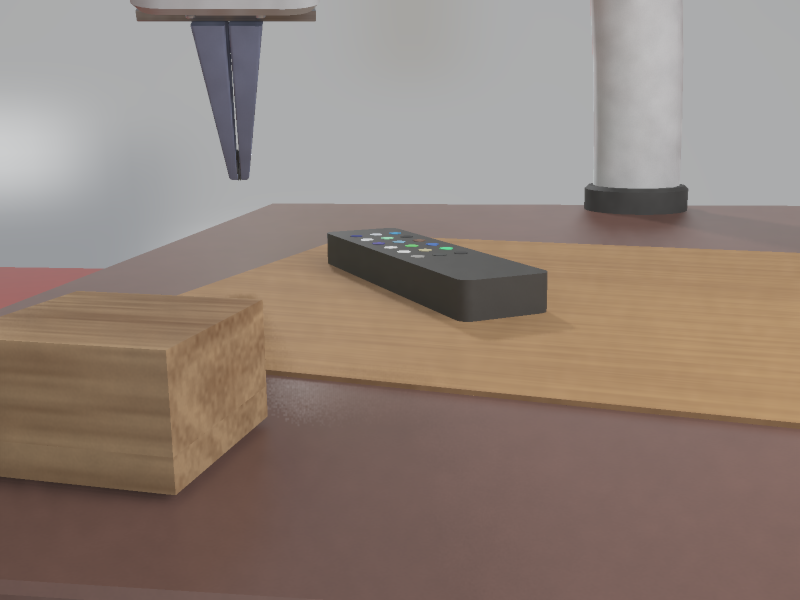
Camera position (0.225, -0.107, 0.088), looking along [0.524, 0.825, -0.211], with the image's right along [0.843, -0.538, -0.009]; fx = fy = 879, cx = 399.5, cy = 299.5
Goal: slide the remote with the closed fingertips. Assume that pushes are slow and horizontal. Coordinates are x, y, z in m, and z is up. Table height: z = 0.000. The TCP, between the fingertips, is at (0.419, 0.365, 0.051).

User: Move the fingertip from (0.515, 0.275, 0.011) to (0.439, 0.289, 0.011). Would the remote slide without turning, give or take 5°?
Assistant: No
